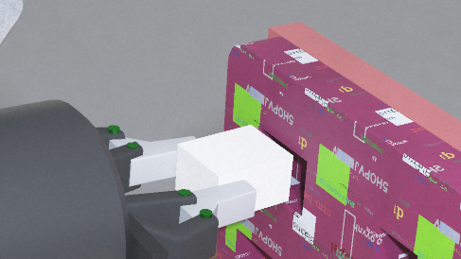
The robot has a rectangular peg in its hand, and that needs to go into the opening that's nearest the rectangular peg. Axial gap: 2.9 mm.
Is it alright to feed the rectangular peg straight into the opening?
No. Move the rectangular peg 4.7 mm toward the bottom of the picture. Then guide it straight in.

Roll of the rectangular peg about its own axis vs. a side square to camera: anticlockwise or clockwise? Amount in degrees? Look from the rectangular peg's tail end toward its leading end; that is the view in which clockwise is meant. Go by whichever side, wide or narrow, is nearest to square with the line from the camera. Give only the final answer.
Clockwise, 36°
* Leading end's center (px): (269, 162)
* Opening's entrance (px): (279, 172)
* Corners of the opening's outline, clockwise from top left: (259, 128), (305, 162), (300, 217), (255, 181)
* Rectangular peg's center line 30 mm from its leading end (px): (205, 180)
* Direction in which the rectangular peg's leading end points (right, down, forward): [0.80, -0.26, 0.54]
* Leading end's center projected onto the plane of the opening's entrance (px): (275, 160)
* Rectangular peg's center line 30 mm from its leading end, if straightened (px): (203, 178)
